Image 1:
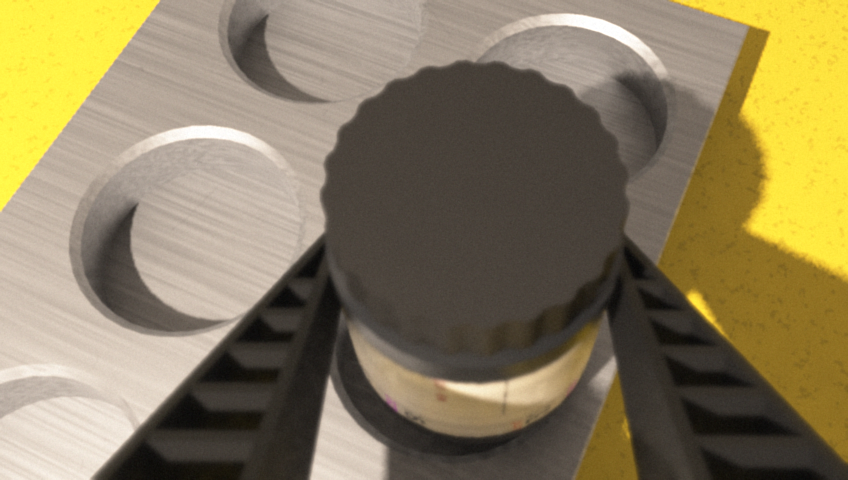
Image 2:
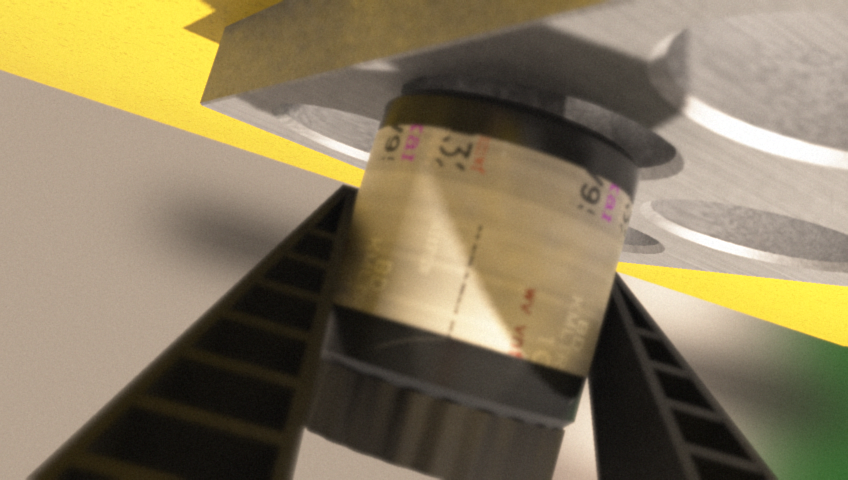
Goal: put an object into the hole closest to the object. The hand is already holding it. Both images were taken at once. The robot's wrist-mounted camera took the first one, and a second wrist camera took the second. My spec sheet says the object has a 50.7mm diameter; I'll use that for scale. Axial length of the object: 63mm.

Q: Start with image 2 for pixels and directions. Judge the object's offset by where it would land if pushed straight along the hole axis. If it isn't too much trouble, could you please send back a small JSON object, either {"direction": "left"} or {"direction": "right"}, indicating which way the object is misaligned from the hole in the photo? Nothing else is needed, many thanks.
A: {"direction": "left"}
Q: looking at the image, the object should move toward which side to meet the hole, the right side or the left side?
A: the right side
